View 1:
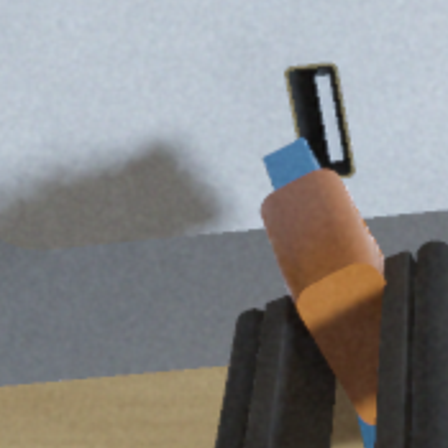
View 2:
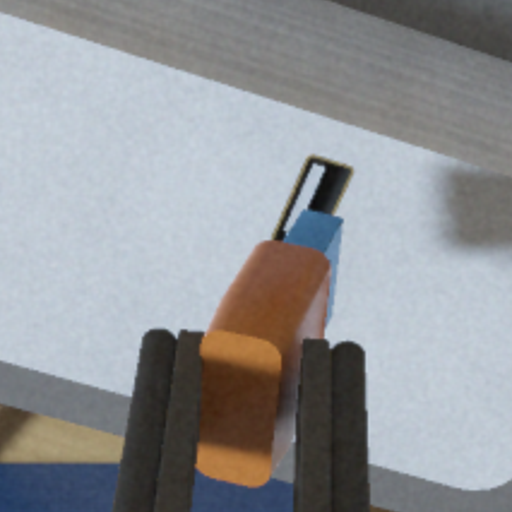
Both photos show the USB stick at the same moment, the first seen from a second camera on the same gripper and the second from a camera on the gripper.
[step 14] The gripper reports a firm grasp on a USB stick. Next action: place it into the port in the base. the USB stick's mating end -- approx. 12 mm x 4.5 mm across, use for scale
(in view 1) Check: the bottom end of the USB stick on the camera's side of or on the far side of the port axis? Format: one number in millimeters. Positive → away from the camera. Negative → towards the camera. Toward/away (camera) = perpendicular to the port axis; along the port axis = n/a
+1.9
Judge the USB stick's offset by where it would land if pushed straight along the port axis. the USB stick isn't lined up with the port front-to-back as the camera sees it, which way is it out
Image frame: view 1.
back, away from the camera
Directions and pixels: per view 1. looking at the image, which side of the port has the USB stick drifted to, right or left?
right
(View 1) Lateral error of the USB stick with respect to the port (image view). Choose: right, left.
Right
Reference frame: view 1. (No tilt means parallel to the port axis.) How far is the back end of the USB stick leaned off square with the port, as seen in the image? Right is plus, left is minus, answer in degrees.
17°
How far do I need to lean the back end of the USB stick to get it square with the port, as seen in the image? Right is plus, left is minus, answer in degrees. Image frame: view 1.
-17°
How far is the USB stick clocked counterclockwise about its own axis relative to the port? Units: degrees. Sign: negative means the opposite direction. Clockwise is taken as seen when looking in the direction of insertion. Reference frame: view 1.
+16
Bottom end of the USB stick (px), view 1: [308, 194]
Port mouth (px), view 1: [320, 122]
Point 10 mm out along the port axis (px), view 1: [308, 161]
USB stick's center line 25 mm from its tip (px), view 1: [359, 321]
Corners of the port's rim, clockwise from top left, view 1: [287, 70], [333, 64], [353, 174], [307, 179]
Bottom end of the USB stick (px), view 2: [317, 263]
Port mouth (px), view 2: [311, 206]
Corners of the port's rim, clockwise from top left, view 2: [310, 155], [352, 169], [312, 254], [272, 241]
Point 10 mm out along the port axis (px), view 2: [310, 260]
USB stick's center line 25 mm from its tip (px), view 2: [249, 386]
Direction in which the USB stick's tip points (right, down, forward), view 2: [0.26, -0.46, 0.85]
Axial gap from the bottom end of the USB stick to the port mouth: 13.1 mm
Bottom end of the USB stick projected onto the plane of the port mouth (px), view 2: [318, 191]
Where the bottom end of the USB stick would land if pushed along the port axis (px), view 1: [323, 141]
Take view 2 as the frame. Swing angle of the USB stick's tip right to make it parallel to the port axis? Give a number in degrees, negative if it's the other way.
-14
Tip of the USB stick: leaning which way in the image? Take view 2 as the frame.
Right
